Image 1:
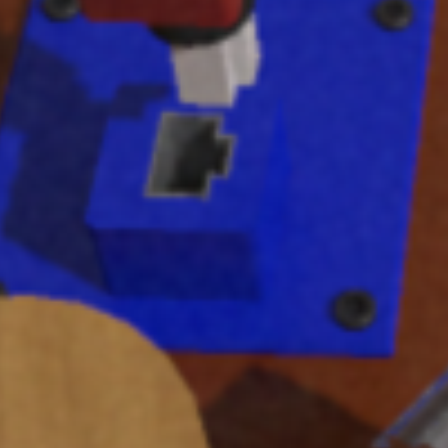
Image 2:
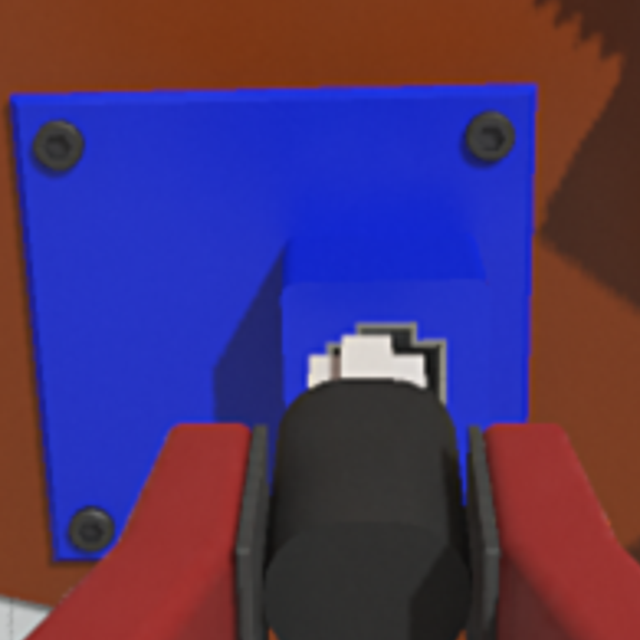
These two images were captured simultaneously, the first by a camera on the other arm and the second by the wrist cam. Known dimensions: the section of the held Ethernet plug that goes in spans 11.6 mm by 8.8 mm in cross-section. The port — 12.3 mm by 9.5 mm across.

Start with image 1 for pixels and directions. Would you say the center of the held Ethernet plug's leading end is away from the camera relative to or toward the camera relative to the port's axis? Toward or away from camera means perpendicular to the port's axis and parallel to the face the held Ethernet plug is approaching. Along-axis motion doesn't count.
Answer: Away

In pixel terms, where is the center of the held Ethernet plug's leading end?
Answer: [214, 70]

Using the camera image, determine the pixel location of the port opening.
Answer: [184, 155]

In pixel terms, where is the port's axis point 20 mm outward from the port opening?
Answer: [164, 66]

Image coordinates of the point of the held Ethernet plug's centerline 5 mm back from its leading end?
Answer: [210, 46]

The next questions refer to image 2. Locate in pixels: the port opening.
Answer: [386, 376]

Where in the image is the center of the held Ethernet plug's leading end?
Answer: [366, 384]

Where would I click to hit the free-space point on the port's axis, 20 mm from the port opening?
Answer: [394, 448]

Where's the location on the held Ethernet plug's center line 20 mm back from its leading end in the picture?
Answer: [366, 465]

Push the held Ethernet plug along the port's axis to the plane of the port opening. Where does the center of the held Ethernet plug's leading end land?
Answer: [362, 331]

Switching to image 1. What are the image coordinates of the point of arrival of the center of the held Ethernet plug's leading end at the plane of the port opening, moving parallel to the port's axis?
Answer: [228, 139]

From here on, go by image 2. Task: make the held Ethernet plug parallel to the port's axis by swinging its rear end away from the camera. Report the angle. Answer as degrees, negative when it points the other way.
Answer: 0
